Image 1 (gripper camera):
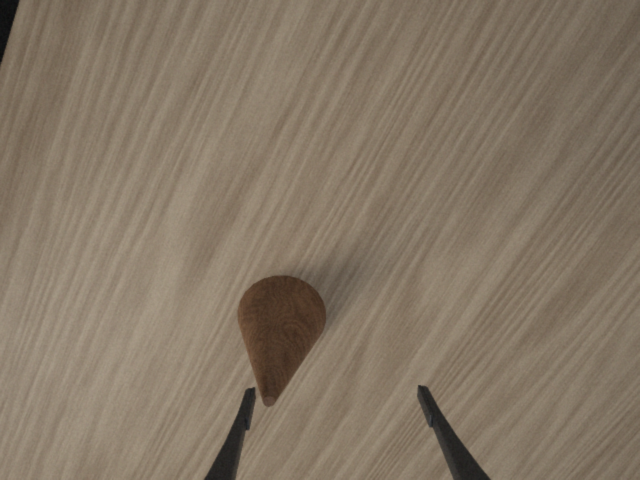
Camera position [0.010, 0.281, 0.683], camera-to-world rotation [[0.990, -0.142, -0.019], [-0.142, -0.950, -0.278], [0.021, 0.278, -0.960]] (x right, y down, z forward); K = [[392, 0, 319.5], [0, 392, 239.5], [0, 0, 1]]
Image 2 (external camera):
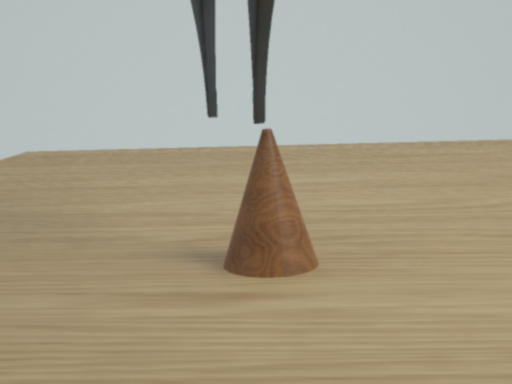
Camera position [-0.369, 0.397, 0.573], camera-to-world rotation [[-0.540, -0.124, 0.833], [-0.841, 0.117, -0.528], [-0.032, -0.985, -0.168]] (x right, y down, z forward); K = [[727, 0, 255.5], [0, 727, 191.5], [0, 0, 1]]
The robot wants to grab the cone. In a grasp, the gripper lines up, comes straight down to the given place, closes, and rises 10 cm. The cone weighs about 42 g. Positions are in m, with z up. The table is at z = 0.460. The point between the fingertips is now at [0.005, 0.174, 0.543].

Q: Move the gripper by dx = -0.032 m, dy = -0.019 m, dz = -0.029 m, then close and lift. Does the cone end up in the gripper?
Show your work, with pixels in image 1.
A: Open fingertips: [208, 396] and [343, 394]
Their height above the table: 0.054 m
Way in: clear.
Between the pads: nothing. They close 0.003 m to the side of it.
Answer: No
